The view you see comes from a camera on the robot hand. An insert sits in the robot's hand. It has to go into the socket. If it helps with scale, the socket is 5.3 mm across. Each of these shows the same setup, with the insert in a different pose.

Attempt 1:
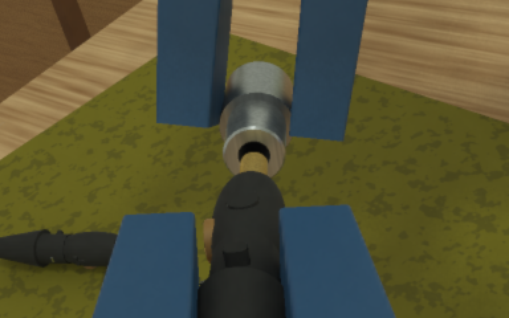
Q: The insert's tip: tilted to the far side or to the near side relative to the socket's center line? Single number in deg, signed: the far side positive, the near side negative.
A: 0
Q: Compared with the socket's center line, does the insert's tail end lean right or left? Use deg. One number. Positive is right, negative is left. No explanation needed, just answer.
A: 0
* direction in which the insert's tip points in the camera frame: [0.06, -0.35, 0.93]
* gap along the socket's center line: 2.9 mm

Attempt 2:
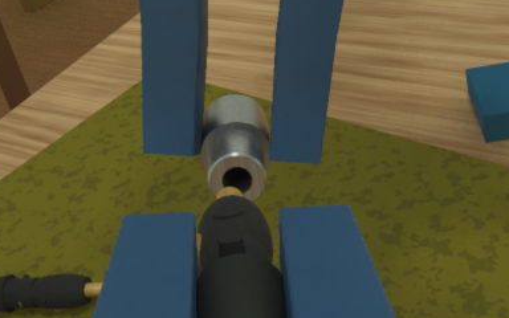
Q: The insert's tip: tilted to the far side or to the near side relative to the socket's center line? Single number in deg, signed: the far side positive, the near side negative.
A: +8
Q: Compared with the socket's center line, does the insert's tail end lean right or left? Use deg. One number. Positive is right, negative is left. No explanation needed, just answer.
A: +2
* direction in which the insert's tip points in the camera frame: [-0.04, -0.16, 0.99]
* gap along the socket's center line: 10.9 mm

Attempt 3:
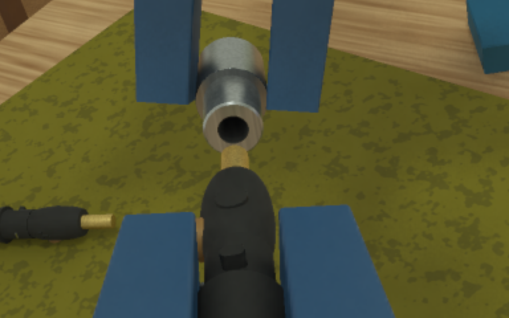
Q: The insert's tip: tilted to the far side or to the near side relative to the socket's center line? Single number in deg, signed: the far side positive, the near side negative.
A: 0
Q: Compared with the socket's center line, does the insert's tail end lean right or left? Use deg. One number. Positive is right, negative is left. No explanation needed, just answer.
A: 0
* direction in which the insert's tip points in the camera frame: [-0.02, -0.39, 0.92]
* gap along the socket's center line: 9.4 mm
